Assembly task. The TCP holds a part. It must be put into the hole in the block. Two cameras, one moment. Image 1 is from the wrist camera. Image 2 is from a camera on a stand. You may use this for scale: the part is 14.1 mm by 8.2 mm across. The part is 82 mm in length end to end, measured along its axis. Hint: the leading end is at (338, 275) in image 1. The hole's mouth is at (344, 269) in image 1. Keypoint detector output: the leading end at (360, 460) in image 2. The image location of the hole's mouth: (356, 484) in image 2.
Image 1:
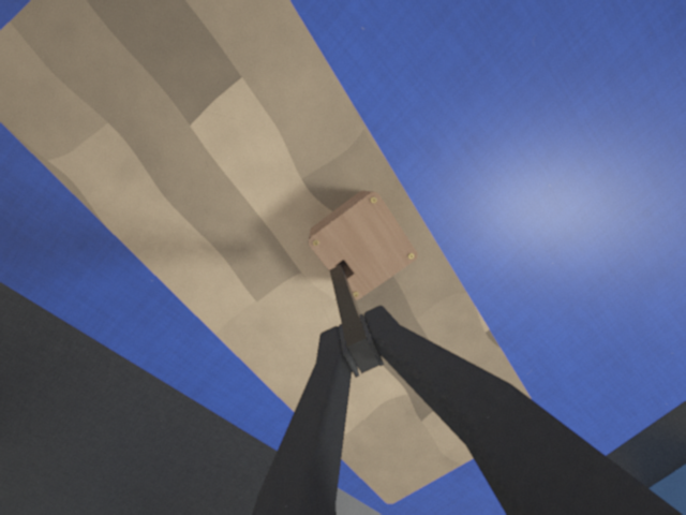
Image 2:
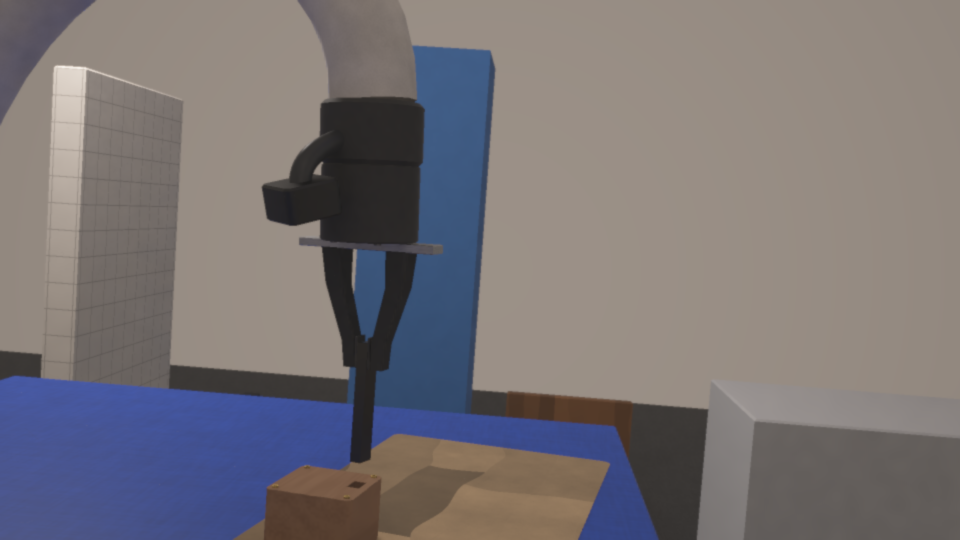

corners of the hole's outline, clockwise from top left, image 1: (334, 265), (343, 259), (354, 273), (345, 280)
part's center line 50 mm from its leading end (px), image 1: (350, 312)
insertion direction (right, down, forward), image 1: [-0.07, -0.27, 0.96]
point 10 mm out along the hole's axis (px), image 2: (357, 470)
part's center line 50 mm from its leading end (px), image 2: (364, 388)
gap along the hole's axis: 18.6 mm
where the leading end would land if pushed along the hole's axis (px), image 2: (358, 487)
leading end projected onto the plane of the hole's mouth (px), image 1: (337, 267)
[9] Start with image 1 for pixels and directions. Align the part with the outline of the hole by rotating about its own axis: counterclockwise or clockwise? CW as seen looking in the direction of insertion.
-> counterclockwise
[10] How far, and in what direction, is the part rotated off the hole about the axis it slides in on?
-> 11 degrees clockwise
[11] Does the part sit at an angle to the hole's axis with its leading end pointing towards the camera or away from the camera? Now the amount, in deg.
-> towards, 2°
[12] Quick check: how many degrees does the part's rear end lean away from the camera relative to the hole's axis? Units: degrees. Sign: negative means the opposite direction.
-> 2
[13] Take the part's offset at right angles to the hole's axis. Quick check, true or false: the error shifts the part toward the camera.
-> True
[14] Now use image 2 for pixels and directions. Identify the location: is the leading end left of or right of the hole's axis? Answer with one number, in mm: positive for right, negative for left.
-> 1.3
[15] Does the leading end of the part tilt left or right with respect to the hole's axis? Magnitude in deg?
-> 0°
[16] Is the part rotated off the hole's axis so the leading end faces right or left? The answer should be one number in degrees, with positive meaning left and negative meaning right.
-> 0
